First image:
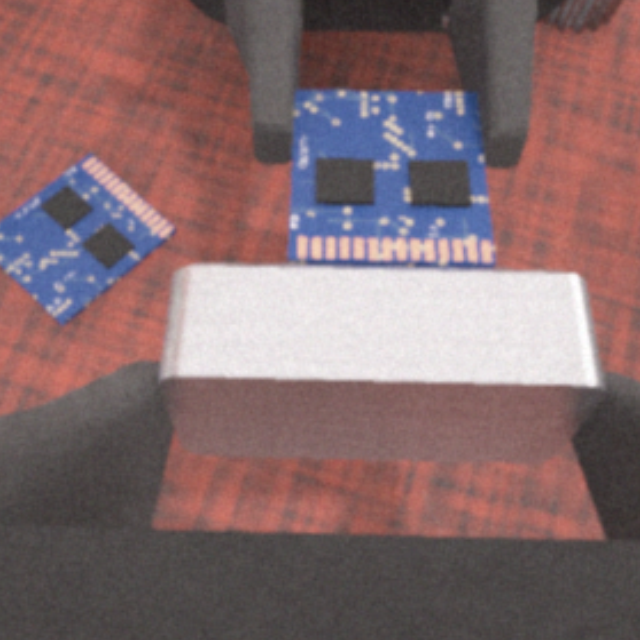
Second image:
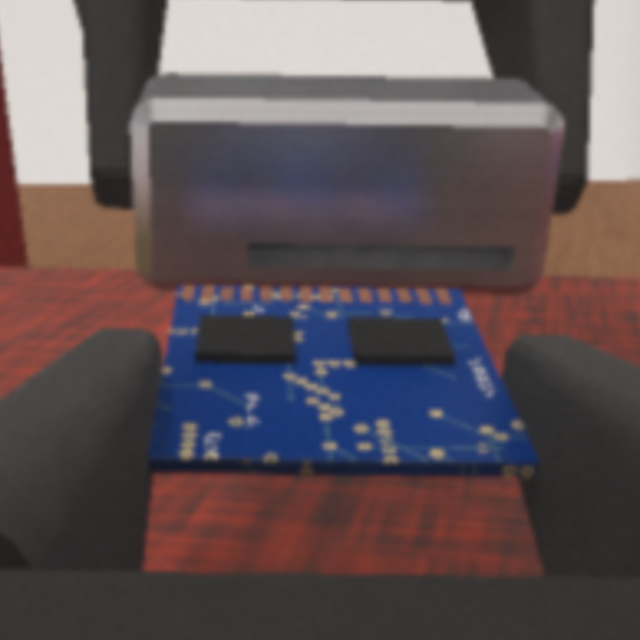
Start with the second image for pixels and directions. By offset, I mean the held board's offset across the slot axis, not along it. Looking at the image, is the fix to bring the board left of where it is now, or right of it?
The fix is to bring it right.

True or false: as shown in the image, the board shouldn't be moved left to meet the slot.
True

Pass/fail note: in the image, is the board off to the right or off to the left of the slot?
Off to the left

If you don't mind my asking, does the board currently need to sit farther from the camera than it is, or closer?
farther

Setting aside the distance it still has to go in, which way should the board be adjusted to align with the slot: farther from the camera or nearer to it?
Farther
